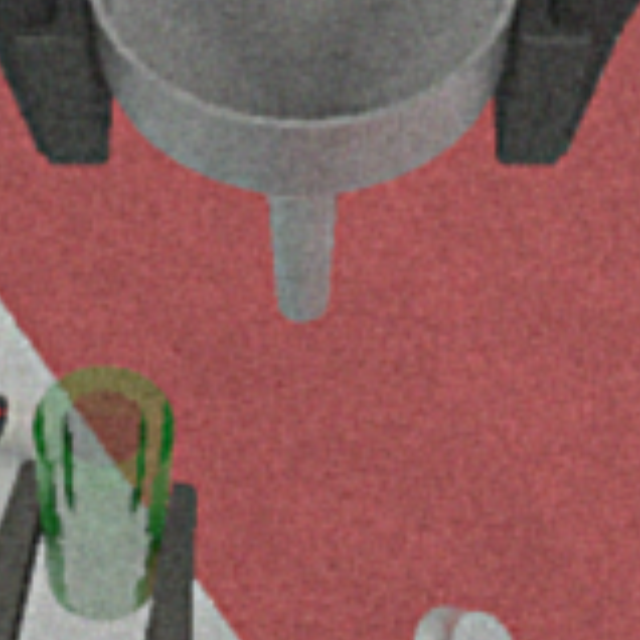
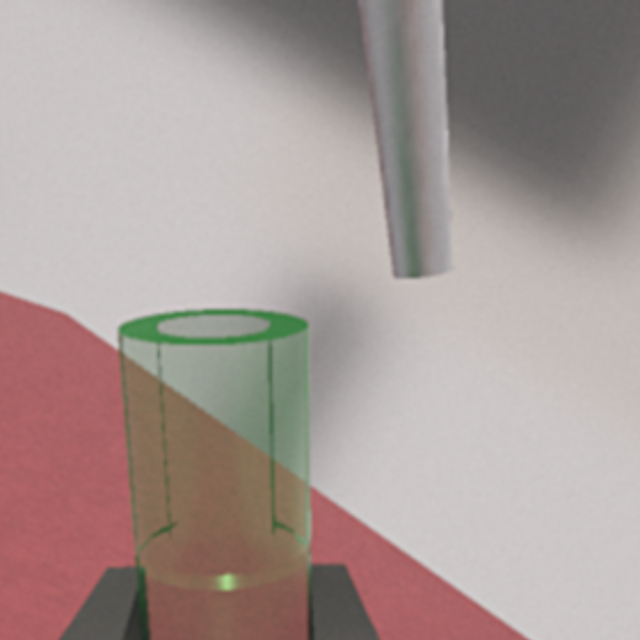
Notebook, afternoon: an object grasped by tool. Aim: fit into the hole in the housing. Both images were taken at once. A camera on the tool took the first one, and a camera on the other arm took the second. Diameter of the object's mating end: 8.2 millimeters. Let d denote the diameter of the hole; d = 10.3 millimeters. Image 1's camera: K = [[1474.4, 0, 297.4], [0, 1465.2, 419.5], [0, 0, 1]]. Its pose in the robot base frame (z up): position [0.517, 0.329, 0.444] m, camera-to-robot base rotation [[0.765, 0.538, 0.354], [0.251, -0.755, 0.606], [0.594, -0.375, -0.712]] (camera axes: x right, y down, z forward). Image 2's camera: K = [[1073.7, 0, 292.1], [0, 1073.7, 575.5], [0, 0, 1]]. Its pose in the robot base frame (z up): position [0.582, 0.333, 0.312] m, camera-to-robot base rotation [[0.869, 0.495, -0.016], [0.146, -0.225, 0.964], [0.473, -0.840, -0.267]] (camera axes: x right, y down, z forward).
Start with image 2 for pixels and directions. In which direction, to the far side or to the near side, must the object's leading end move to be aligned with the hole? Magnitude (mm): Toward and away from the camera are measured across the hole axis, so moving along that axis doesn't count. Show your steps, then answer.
Image 2: tip at (422, 272), hole at (213, 325)
Image 1: tip at (302, 300), hole at (104, 427)
Let g be the gap along the axis, d the offset away from image 2's camera, and s the offset to the right in image 2
s ≈ 20.6 mm
In image 2 it looks 5.0 mm out along the axis: 0.98 g + 0.19 d - 0.02 s = 5.0
In image 1 it looks 16.6 mm out along the axis: 0.42 g + 0.88 d - 0.2 s = 16.6
Solving: g = 1.1 mm, d = 23.0 mm
=> near side, 23.0 mm

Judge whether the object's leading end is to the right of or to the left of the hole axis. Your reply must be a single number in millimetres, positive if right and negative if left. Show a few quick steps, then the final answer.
Tip at (422, 272), hole at (213, 325)
Gap along the axis ≈ 1.2 mm
Pushed straight in, it lands at (422, 284)
Its miss has a component of 206.9 px right
Scale that way ≈ 10.05 px/mm
Offset = 206.9 / 10.05 = 20.6 mm
=> 20.6

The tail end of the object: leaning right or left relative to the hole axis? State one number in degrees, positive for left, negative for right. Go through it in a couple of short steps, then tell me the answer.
Tip at (422, 272)
20 mm back along its center line: (406, 70)
If it were straight, that would be at (430, 68)
The difference has a component of 24.3 px left
At about 9.95 px/mm, that's 24.3 / 9.95 = 2.4 mm
Its tail end leans asin(2.4 / 20) = 7° that way, so its tip points right
=> 7
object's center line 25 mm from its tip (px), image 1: (302, 187)
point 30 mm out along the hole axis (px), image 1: (105, 305)
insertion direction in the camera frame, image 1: [-0.12, 0.43, 0.89]
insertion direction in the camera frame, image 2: [0.01, 0.91, 0.41]
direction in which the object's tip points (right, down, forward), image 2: [0.13, 0.90, 0.41]
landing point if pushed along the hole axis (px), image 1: (301, 304)

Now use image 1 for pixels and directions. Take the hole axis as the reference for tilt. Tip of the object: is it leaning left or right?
Right.

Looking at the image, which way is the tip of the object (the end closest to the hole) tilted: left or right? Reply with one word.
right
